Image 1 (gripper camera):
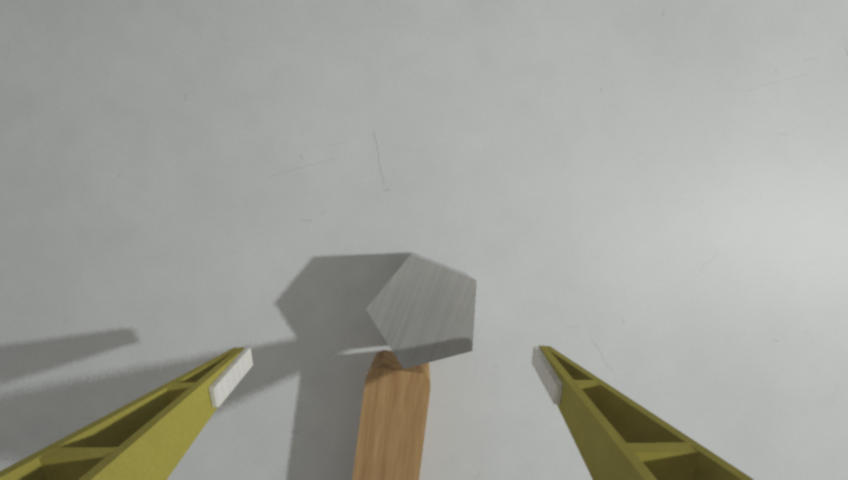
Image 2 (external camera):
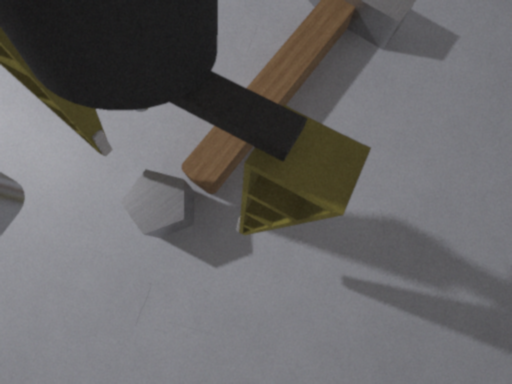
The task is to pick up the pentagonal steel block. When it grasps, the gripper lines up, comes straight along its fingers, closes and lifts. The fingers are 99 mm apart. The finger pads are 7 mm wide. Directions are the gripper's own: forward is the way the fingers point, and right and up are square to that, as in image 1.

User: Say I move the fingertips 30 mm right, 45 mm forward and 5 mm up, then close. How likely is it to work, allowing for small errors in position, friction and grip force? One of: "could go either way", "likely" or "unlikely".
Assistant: likely

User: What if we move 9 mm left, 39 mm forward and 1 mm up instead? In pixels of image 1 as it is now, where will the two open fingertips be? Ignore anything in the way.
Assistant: [274, 305] and [484, 304]
